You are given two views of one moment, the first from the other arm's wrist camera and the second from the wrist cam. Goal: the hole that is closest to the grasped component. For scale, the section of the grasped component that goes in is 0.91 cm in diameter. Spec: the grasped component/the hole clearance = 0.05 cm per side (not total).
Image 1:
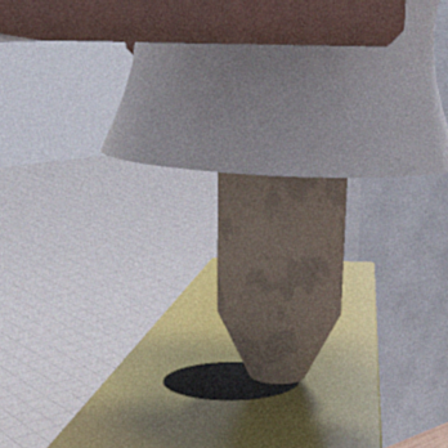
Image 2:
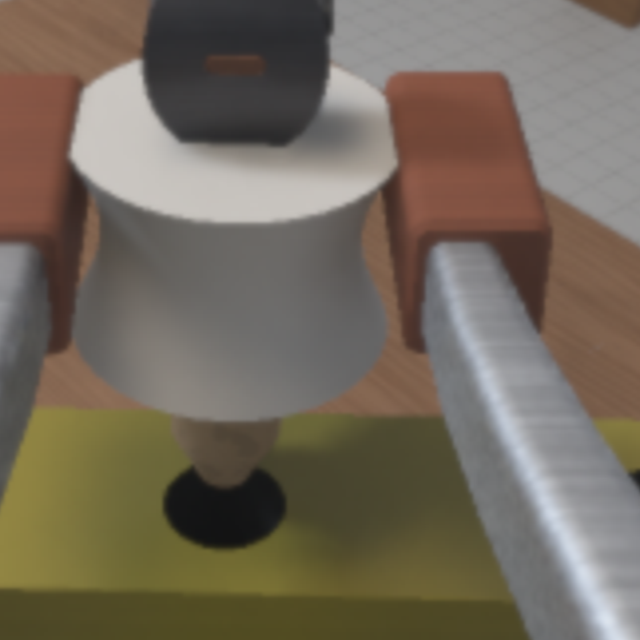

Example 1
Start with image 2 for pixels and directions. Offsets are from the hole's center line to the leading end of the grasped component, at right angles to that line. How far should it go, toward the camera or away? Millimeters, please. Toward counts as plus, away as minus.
+3 mm
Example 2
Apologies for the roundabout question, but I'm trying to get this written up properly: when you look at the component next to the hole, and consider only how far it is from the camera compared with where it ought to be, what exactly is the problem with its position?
It's too far from the camera
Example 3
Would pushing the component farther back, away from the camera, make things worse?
Yes
